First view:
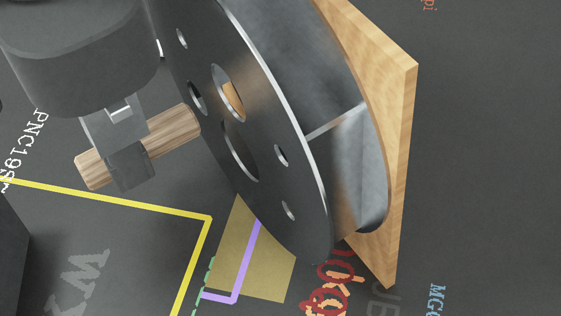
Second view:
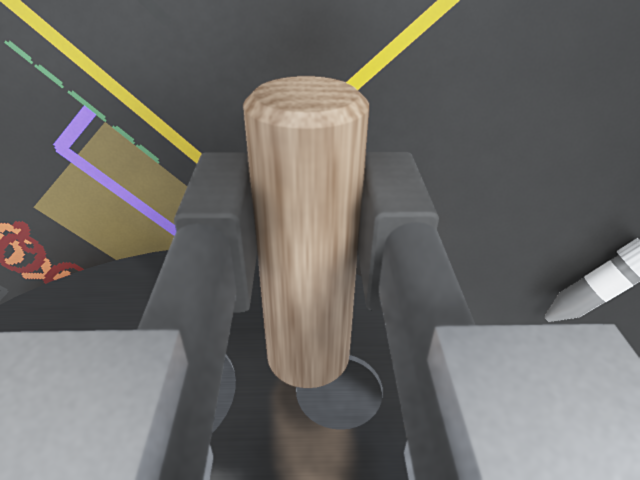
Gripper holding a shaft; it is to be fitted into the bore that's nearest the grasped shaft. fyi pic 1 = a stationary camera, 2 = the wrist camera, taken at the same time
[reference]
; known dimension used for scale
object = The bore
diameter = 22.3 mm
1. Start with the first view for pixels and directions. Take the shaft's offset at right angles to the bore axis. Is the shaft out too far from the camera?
No
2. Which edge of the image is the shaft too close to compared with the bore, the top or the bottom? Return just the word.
bottom
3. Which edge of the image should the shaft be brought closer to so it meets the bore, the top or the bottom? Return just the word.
top
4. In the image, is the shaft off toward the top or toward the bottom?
Bottom
